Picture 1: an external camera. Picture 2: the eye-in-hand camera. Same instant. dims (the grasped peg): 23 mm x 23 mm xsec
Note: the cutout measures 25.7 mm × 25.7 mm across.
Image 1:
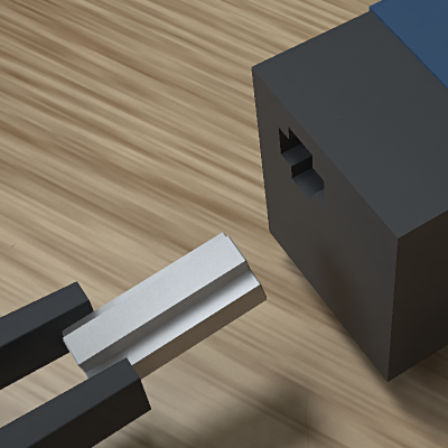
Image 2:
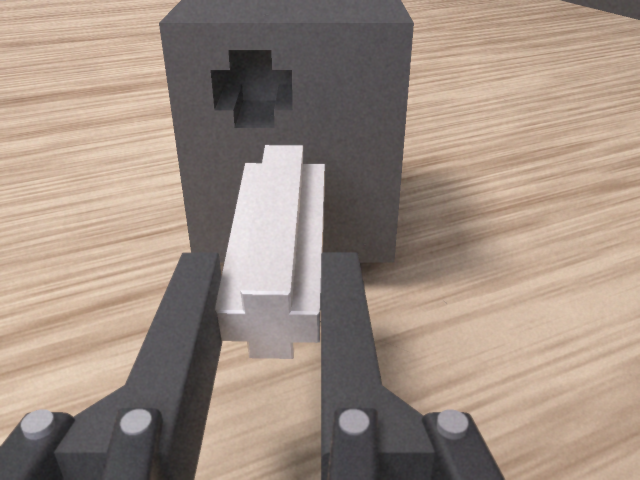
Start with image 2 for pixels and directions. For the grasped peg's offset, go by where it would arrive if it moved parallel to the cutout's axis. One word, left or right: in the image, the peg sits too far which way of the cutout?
right
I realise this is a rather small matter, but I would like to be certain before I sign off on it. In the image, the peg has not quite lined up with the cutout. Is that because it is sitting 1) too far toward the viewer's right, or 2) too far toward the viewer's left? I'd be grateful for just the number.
1
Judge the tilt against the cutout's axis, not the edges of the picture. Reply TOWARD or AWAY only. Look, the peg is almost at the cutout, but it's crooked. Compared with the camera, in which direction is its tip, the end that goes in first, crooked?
TOWARD
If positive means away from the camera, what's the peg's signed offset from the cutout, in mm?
+13.8 mm
